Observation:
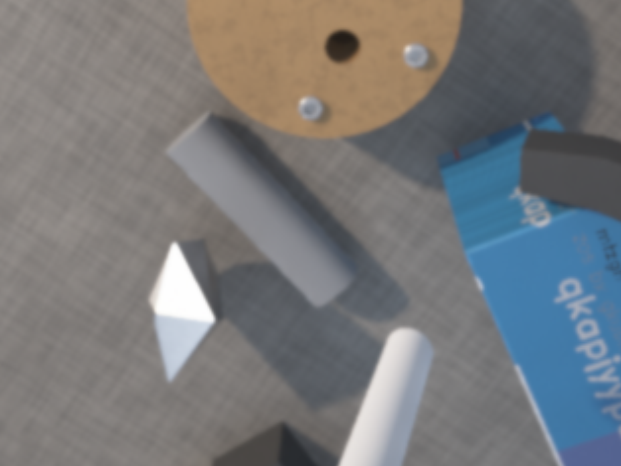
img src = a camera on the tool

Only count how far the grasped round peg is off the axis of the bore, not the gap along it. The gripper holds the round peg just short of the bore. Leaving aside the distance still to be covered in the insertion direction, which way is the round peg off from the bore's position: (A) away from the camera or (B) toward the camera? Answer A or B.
A

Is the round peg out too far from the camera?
Yes

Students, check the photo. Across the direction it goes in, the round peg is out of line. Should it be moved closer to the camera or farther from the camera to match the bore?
Closer

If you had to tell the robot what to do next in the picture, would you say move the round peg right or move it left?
I'd say move it left.

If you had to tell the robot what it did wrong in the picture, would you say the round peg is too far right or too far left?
I'd say it's too far right.

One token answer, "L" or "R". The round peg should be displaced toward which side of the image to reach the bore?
L

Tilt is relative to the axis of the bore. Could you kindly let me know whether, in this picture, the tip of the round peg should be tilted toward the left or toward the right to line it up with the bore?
The tip should be tilted toward the left.
